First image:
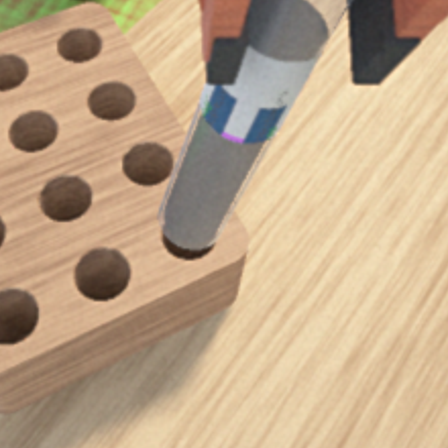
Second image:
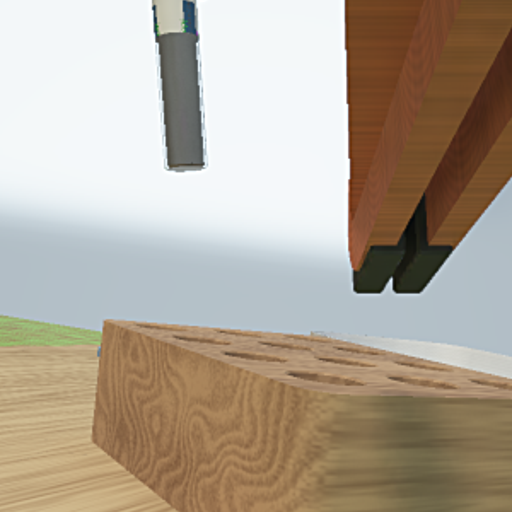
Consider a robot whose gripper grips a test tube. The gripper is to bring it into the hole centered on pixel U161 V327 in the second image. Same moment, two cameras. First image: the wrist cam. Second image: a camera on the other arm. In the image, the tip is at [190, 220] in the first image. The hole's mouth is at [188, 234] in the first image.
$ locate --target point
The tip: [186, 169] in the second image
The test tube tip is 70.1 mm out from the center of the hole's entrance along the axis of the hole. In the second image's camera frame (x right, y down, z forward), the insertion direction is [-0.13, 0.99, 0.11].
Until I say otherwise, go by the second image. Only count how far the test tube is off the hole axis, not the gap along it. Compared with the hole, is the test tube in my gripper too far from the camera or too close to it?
It's too far from the camera.
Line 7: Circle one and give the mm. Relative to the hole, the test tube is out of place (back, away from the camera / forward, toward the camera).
Back, away from the camera, 31 mm
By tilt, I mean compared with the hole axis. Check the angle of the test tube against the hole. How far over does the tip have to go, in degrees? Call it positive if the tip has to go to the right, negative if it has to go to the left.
-10.7°
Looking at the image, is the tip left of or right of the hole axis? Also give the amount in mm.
right, 3 mm
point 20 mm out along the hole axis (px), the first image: [190, 210]
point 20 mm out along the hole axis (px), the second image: [166, 279]
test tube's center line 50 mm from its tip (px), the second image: [178, 53]
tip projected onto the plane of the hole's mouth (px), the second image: [168, 322]
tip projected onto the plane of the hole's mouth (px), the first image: [185, 307]
